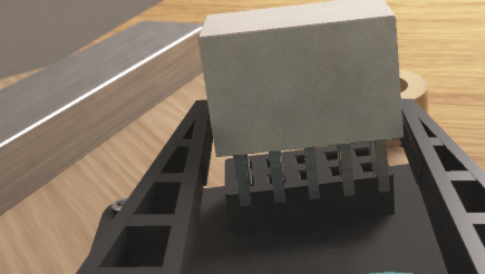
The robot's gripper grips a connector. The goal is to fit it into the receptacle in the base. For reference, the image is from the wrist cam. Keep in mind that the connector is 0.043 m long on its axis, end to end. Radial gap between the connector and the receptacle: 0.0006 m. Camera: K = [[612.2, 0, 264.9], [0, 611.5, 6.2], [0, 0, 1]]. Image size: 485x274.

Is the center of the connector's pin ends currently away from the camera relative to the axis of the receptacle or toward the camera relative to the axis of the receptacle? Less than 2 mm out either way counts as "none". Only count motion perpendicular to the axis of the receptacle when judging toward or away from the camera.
Toward

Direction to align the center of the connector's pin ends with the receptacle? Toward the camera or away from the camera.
Away

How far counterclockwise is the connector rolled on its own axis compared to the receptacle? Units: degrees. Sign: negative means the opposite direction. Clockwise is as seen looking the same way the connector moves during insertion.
-4

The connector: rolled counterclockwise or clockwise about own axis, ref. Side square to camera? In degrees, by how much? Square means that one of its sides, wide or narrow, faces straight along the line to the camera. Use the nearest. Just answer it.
Counterclockwise, 1°

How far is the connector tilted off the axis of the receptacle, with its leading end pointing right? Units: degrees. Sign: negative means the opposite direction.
1

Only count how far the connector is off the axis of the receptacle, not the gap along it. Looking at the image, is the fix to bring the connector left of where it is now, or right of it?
The fix is to bring it left.

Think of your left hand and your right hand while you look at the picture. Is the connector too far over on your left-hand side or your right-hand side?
It's too far over on the right-hand side.

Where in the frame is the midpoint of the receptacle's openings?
(305, 166)

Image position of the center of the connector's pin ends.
(313, 186)

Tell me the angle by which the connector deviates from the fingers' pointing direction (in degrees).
96°

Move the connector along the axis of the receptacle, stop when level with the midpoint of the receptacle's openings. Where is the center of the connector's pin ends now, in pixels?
(314, 197)

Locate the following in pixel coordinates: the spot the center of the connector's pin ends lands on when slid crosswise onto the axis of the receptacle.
(304, 156)

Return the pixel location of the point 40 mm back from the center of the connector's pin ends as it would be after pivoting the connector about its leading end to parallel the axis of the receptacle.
(300, 25)
